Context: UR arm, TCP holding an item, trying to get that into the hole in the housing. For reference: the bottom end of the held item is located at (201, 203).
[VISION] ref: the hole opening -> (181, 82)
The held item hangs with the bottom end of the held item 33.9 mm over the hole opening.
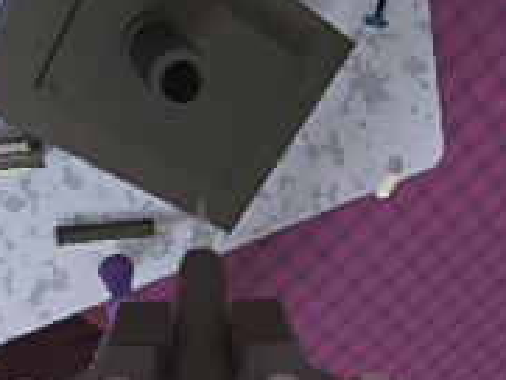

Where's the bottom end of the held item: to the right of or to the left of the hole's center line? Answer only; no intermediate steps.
Left
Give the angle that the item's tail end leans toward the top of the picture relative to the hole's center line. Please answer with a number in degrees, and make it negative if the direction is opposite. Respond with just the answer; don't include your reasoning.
5
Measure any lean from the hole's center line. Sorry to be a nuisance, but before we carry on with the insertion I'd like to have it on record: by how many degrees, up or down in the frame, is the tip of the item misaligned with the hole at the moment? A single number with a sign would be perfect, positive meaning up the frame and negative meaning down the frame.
-5°
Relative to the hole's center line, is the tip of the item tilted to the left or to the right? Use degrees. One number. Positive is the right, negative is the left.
13
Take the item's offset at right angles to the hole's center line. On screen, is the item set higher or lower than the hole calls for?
lower
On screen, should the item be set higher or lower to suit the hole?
higher
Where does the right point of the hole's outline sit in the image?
(202, 81)
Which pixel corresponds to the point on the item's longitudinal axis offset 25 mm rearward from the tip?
(201, 232)
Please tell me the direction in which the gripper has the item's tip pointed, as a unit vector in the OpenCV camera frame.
[-0.04, -0.47, 0.88]
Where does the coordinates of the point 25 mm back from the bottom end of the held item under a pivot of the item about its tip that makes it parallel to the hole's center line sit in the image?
(221, 237)
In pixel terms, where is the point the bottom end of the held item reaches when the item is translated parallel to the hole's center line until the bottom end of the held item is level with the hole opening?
(180, 165)
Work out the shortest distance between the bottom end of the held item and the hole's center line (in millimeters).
29.4 mm
